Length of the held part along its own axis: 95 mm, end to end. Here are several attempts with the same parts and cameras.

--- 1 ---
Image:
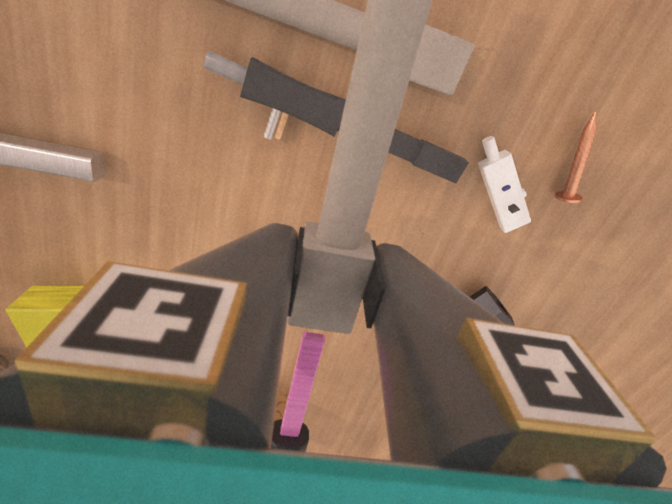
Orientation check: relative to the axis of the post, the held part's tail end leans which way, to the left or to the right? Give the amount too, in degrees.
0.0°
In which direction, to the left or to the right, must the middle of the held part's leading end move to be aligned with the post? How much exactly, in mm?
0.0 mm
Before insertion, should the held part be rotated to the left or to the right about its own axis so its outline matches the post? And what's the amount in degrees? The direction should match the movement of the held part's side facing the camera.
0.0°
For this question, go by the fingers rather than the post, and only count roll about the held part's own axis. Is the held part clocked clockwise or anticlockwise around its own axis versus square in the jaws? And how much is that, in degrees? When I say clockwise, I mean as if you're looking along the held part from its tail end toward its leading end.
0.0°
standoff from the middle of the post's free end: 7.5 mm

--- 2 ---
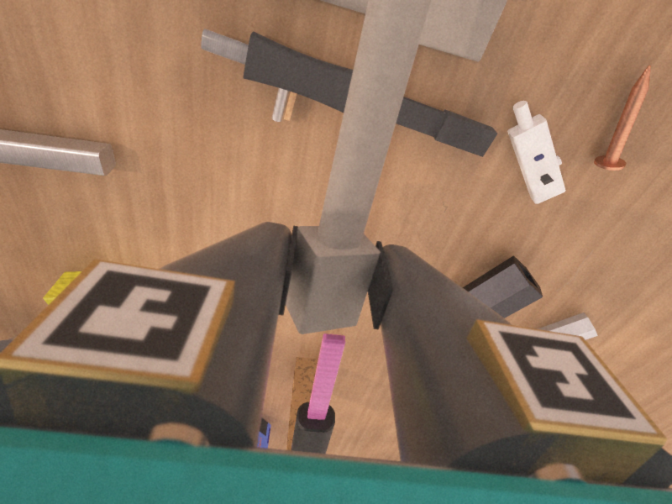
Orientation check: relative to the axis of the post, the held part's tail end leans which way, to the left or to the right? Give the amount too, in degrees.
2.8° right
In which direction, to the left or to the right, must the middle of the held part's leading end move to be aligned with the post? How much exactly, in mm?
5.0 mm right
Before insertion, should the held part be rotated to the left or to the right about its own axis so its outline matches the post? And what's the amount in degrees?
23.1° left
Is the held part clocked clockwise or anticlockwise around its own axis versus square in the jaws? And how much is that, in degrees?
23.1° anticlockwise
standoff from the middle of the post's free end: 6.8 mm

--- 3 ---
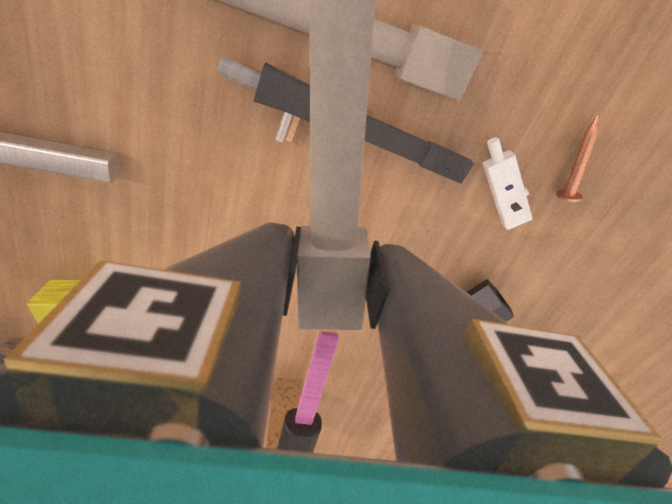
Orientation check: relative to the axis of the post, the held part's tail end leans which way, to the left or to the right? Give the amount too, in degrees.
10.1° left
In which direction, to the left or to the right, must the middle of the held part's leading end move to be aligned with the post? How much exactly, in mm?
1.3 mm right
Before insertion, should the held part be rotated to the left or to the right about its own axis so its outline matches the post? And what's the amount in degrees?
1.2° right
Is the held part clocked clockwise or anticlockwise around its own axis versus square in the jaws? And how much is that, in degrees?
0.2° clockwise
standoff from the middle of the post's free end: 11.5 mm

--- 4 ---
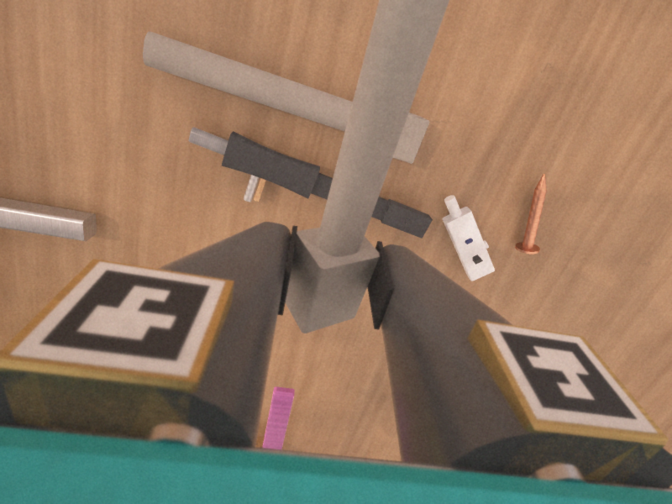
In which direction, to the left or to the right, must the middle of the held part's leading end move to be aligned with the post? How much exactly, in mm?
4.2 mm left
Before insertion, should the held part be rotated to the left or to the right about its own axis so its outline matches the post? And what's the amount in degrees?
30.6° left
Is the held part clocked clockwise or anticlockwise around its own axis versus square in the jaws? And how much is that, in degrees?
30.5° anticlockwise
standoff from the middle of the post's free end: 28.0 mm

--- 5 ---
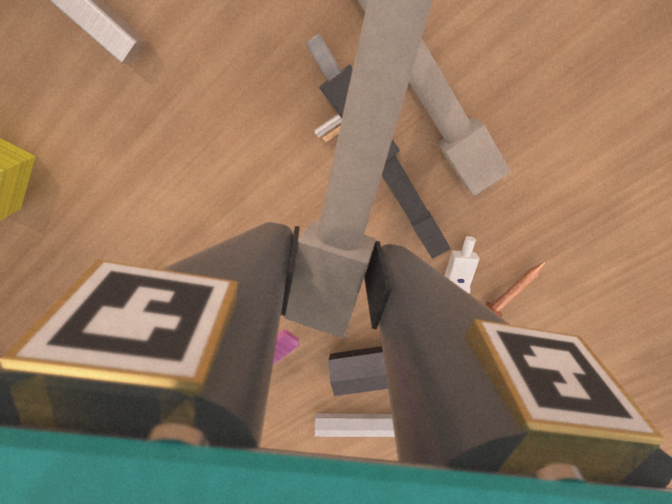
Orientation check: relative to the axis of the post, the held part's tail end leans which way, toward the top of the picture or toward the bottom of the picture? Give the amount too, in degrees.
28.7° up
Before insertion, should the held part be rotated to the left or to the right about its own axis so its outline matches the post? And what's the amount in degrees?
15.0° right
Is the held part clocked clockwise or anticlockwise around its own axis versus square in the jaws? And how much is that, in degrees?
15.0° clockwise
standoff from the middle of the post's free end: 13.0 mm

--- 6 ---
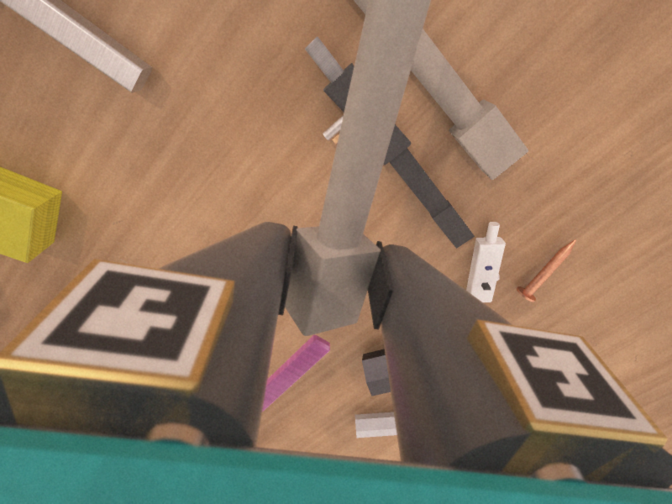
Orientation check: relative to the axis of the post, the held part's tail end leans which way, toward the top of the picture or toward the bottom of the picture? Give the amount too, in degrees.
23.2° up
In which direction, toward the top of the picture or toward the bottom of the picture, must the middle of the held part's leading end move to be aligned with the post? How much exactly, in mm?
5.9 mm down
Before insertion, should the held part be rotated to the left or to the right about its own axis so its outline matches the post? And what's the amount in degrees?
29.7° left
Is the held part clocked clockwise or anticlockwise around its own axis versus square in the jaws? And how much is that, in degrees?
29.7° anticlockwise
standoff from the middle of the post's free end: 8.7 mm

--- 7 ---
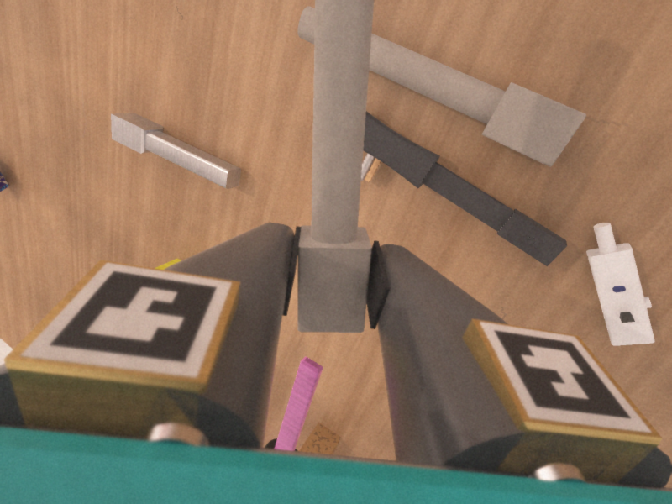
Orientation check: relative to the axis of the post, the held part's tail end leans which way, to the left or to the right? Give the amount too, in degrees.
13.0° left
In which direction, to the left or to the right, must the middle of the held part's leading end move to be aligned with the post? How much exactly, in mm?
0.8 mm left
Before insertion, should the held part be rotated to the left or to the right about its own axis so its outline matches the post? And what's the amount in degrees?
29.7° left
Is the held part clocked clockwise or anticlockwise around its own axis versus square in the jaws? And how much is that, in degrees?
0.3° clockwise
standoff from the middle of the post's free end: 15.5 mm

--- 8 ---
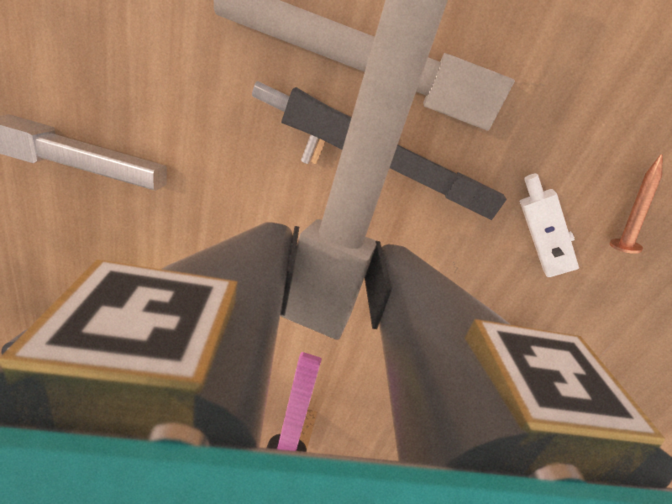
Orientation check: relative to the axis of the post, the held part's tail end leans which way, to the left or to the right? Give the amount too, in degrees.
3.0° right
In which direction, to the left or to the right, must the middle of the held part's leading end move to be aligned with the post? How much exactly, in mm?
1.3 mm right
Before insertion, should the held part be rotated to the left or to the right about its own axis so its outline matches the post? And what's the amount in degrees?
6.0° right
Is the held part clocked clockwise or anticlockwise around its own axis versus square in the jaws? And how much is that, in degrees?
18.6° clockwise
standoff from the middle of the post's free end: 14.3 mm
